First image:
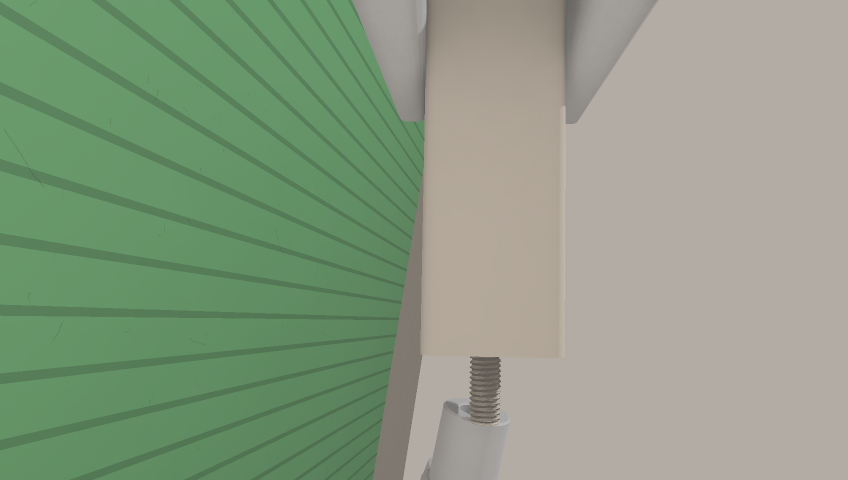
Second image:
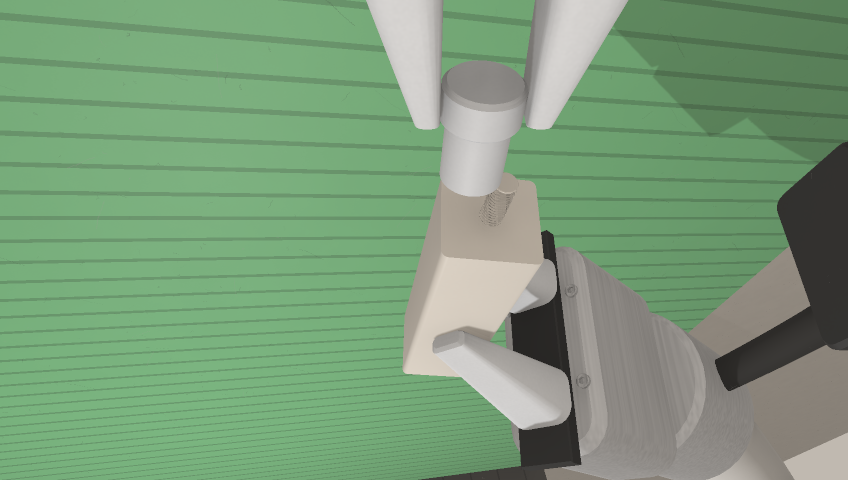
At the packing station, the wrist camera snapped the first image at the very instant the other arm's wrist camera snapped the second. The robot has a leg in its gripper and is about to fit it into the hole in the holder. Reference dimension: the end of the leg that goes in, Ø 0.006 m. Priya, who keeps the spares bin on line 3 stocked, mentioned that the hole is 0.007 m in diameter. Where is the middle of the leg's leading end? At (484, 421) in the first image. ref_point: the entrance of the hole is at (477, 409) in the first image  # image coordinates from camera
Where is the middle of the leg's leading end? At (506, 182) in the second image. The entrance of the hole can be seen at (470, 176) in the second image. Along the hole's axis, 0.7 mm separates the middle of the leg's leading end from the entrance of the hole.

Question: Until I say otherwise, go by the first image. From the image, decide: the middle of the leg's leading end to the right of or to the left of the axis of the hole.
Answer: right

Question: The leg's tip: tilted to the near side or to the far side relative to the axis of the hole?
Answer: near side

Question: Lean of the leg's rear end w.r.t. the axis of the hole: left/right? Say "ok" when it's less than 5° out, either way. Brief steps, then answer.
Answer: Tip at (484, 421)
50 mm back along its center line: (487, 157)
If it were straight, that would be at (539, 159)
The difference has a component of 51.4 px left
At about 5.36 px/mm, that's 51.4 / 5.36 = 9.6 mm
Its rear end leans asin(9.6 / 50) = 11° that way, so its tip points right
Answer: left

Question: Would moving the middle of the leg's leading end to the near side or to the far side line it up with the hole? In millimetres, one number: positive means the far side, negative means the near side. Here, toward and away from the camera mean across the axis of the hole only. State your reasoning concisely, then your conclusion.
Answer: The first image: tip at (484, 421), hole at (477, 409)
The second image: tip at (506, 182), hole at (470, 176)
Let g be the gap along the axis, d the offset away from the first image's camera, and s the offset to the right in the first image
s ≈ 1.9 mm
In the first image it looks -1.7 mm out along the axis: 0.95 g + 0.3 d = -1.7
In the second image it looks 8.0 mm across the axis (right is positive): -0.95 d + 0.32 s = 8.0
Solving: g = 0.7 mm, d = -7.8 mm
Answer: 7.8

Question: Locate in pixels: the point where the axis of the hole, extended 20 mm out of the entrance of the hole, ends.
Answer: (497, 313)

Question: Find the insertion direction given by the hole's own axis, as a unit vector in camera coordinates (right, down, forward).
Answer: [-0.20, 0.98, 0.04]

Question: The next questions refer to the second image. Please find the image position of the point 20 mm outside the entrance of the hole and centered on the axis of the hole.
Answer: (460, 236)

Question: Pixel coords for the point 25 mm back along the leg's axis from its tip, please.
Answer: (481, 239)

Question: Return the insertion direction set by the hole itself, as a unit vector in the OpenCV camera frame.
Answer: [0.06, -0.66, -0.74]

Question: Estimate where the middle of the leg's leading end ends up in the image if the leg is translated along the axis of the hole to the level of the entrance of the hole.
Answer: (506, 179)

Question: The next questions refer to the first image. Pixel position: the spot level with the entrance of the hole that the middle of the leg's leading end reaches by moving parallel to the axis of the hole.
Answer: (483, 425)

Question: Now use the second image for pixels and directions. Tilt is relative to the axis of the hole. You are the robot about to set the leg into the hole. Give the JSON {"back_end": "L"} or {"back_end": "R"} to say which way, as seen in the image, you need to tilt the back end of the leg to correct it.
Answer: {"back_end": "R"}
